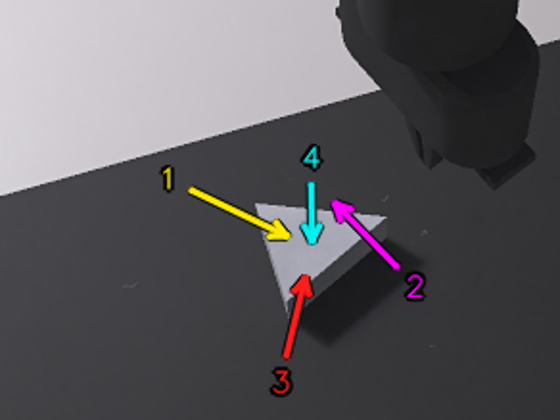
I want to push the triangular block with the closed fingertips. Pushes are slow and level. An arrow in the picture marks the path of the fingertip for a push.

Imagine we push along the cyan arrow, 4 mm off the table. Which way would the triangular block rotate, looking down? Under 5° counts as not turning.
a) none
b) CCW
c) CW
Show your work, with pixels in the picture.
The push goes from [311, 184] to [312, 241].
In the picture, it goes mostly down.
The center of mass is at [310, 250]. Projected to the push's height, it's at [311, 256].
The push's line passes through the center of mass.
Pushing down, through the center of mass, slides it with almost no turn.
Answer: a
